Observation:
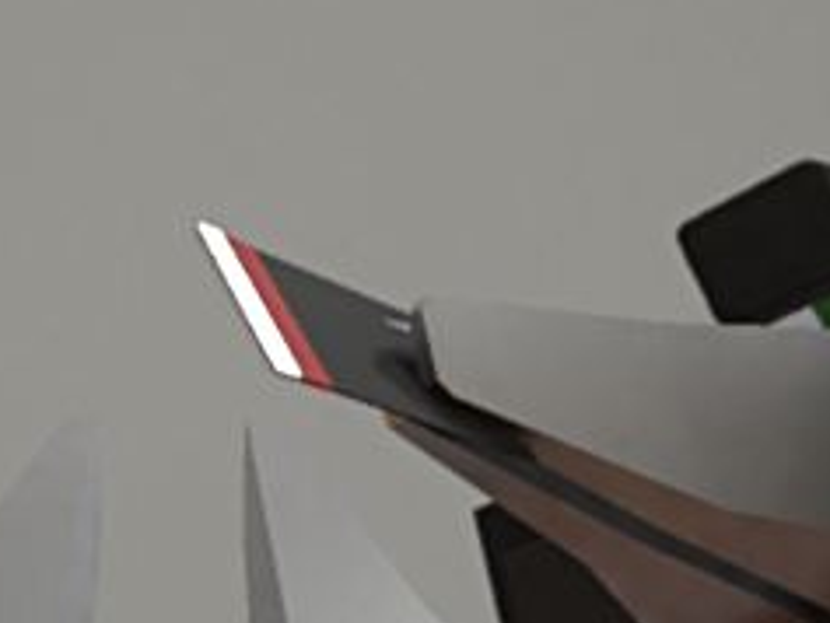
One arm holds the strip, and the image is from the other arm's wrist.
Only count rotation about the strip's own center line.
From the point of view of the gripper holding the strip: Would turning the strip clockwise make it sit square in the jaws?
No
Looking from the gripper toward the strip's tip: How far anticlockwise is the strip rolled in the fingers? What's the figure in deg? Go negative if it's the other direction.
-20
